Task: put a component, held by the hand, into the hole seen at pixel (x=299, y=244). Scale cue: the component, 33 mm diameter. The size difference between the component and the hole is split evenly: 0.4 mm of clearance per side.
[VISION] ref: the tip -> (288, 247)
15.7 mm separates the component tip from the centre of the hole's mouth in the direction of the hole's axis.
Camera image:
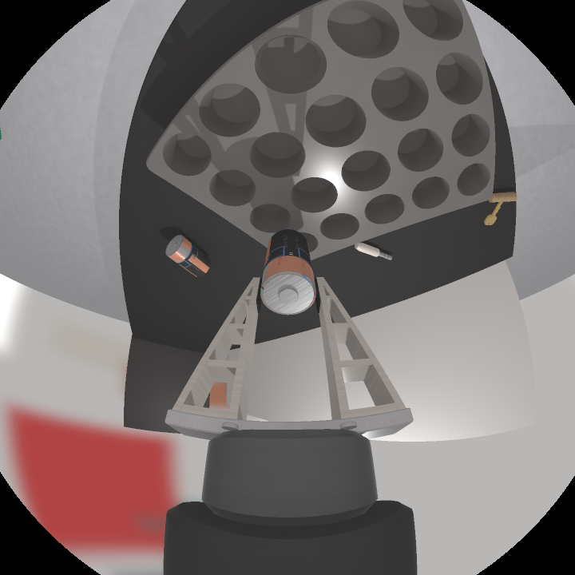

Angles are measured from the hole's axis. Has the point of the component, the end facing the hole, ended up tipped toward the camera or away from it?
Away from it
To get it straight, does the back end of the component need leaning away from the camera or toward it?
Away from the camera
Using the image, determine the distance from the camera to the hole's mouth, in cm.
19.7 cm
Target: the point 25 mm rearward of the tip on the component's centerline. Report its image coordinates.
(288, 263)
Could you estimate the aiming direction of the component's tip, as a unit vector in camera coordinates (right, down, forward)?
[0.00, -0.62, 0.78]
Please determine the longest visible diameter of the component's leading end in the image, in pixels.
40
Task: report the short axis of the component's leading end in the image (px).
35
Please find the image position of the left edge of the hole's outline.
(281, 244)
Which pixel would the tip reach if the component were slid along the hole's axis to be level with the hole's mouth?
(288, 233)
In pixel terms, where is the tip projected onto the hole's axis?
(300, 258)
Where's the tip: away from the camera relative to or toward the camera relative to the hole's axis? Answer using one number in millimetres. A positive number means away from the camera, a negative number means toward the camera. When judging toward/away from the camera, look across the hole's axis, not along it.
-15.6
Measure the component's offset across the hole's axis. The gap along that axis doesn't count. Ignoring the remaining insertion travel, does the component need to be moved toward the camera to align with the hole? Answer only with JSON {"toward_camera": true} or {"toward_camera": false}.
{"toward_camera": false}
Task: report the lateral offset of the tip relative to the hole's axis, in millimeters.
18.7
